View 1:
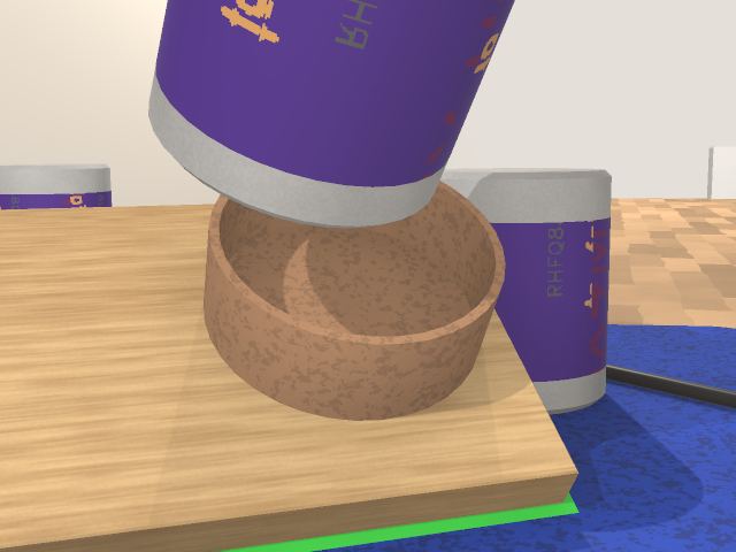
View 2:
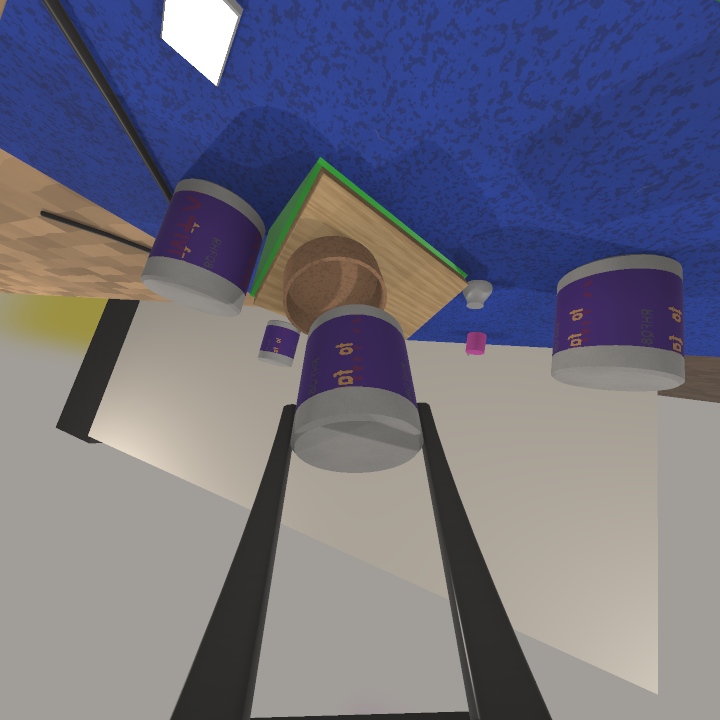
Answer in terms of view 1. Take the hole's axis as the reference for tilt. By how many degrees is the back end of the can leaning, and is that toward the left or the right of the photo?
8°, toward the right.
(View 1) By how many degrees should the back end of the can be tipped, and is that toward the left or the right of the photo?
8°, toward the left.
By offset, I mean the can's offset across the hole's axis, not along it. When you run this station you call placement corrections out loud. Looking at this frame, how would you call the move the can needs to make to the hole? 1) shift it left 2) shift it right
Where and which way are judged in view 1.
2
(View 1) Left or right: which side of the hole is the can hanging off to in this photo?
left
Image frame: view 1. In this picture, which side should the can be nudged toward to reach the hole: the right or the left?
It should be nudged toward the right.
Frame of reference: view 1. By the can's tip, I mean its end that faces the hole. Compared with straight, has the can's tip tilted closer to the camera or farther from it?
Closer to the camera.
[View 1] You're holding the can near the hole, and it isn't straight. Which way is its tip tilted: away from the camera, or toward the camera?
toward
